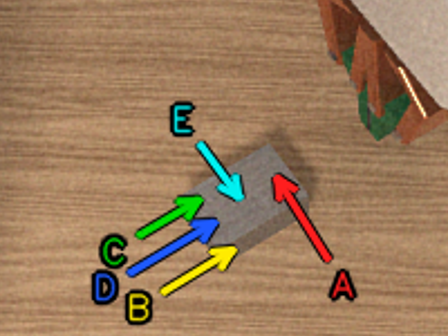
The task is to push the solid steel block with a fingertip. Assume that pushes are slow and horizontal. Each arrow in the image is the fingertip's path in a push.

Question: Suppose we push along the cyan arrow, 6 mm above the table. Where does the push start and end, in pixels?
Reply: From (200, 144) to (238, 196)

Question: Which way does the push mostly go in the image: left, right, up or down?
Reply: down

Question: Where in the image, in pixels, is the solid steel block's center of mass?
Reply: (245, 204)

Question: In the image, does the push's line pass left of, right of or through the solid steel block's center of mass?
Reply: Through it

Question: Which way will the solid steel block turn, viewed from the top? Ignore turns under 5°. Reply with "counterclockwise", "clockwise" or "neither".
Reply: neither
